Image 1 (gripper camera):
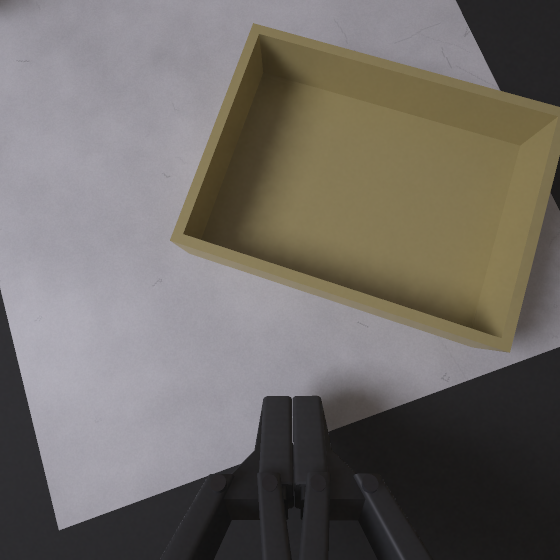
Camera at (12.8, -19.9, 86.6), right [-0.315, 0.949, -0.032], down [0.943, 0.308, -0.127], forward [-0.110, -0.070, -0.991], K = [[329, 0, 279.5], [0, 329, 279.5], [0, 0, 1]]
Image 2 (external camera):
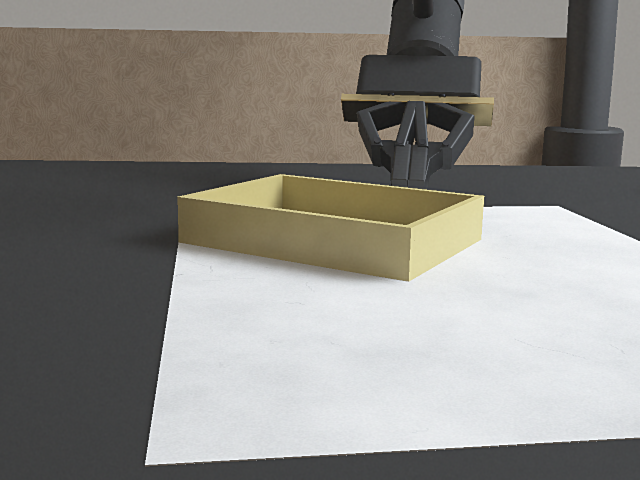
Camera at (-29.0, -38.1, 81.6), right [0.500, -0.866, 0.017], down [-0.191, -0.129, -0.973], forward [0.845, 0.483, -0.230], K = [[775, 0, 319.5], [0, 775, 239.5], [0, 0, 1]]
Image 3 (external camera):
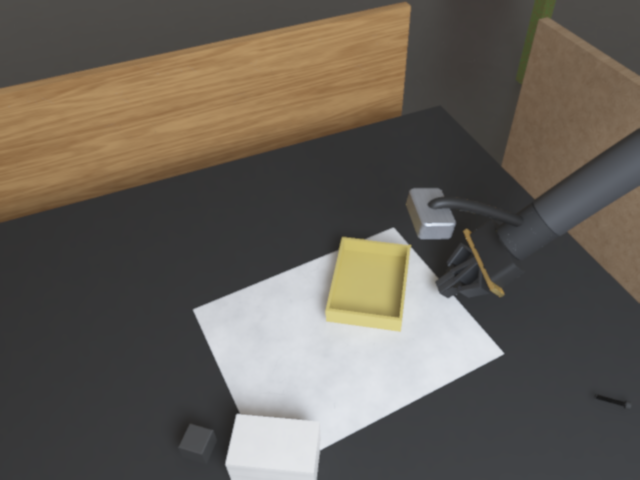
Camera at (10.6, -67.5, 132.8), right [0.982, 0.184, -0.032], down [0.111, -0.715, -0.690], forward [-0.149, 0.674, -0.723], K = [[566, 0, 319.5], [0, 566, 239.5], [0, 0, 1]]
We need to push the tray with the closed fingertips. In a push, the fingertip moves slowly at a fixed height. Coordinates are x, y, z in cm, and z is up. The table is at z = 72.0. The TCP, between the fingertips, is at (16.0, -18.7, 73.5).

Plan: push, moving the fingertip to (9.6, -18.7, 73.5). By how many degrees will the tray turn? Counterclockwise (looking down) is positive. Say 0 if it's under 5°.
0
